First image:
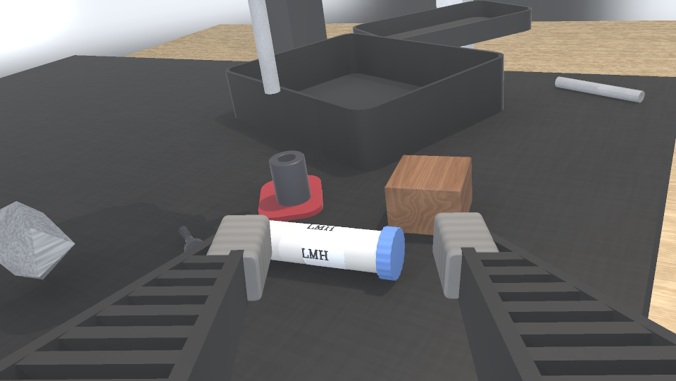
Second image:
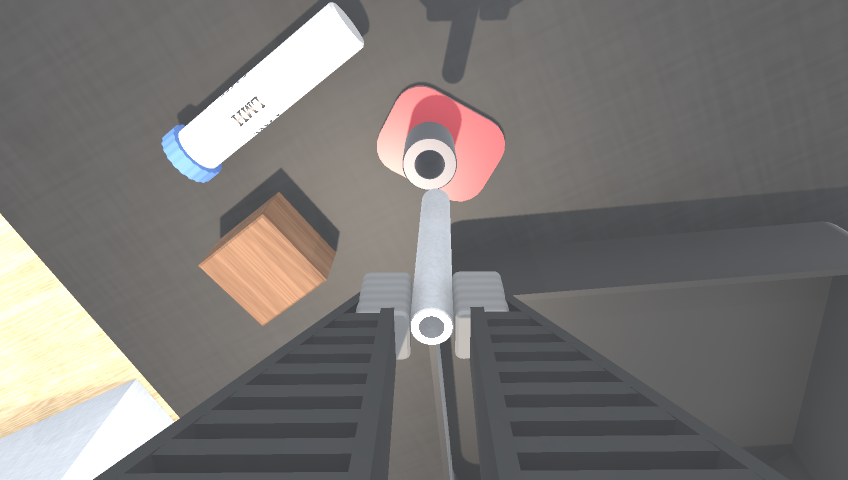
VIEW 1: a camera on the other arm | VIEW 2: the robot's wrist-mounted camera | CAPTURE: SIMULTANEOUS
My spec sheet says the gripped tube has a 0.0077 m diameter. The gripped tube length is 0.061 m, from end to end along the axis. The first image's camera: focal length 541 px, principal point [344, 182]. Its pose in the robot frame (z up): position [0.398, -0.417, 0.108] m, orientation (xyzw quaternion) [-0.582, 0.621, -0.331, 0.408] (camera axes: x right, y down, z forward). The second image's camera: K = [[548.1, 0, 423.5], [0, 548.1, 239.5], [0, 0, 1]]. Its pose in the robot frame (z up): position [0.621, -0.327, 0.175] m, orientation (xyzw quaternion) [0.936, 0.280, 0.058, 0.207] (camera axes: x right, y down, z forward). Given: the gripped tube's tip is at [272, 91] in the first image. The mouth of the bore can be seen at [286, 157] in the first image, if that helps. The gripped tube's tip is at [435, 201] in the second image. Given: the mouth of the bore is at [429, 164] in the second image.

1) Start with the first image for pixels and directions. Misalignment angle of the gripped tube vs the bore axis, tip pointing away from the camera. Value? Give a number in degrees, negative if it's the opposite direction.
1

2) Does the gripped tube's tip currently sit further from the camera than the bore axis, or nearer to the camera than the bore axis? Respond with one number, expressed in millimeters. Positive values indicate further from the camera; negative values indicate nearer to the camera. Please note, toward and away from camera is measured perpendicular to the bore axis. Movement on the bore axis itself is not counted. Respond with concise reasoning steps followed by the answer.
The first image: tip at [272, 91], bore at [286, 157]
The second image: tip at [435, 201], bore at [429, 164]
Let g be the gap along the axis, d the offset away from the first image's camera, and s the offset to the right in the first image
s ≈ -0.8 mm
In the first image it looks 32.8 mm out along the axis: 0.92 g + 0.39 d = 32.8
In the second image it looks 1.6 mm across the axis (right is positive): 0.92 d - 0.4 s = 1.6
Solving: g = 35.1 mm, d = 1.4 mm
=> 1.4

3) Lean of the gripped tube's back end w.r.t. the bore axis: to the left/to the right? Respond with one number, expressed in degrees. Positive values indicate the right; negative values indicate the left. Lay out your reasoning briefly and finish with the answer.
Tip at [272, 91]
30 mm back along its center line: [261, 29]
If it were straight, that would be at [260, 28]
The difference has a component of 0.5 px to the right
At about 2.18 px/mm, that's 0.5 / 2.18 = 0.2 mm
Its back end leans asin(0.2 / 30) = 0° that way
=> 0

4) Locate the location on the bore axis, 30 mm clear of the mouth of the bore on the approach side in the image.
[276, 101]

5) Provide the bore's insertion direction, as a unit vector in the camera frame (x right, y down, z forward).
[0.12, 0.89, 0.45]

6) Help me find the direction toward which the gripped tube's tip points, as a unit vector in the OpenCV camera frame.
[0.11, 0.88, 0.47]

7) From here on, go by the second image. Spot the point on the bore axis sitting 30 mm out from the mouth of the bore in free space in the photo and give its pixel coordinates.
[429, 195]

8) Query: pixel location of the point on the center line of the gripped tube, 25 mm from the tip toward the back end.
[434, 239]

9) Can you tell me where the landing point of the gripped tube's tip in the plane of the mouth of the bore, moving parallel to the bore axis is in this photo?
[434, 164]

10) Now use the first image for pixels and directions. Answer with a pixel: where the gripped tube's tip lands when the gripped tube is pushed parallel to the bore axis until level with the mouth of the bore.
[284, 156]

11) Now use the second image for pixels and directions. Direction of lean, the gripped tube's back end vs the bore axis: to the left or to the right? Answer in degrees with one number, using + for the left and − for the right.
1

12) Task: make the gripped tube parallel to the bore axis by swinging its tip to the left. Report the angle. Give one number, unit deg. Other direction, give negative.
1
